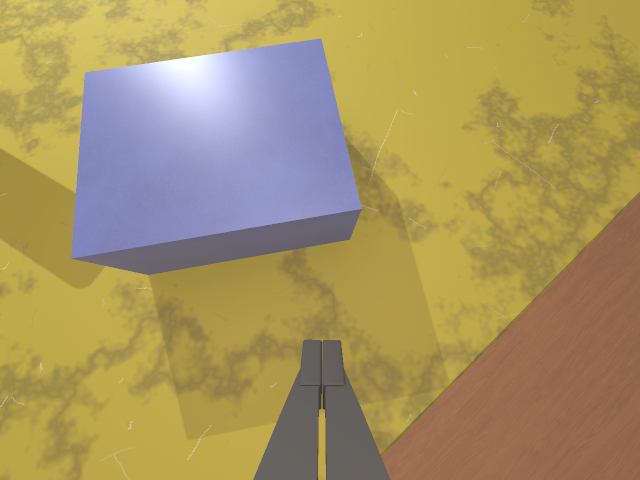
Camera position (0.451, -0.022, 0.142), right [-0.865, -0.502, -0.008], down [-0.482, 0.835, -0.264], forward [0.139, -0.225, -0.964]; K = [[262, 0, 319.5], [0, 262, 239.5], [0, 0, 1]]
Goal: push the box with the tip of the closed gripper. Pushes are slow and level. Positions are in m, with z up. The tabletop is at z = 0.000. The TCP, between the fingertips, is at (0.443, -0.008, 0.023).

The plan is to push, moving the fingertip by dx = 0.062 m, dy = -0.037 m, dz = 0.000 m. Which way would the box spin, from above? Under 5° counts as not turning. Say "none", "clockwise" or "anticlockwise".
none

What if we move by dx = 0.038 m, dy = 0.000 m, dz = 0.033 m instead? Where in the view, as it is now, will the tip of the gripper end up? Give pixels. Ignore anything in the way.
(219, 301)

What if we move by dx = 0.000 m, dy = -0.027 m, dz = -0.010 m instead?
(350, 295)

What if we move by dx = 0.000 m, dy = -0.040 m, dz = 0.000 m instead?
(366, 268)

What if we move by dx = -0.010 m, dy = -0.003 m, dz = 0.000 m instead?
(347, 357)

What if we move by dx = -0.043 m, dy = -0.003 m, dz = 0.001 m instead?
(419, 404)

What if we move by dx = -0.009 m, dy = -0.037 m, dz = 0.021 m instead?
(392, 278)
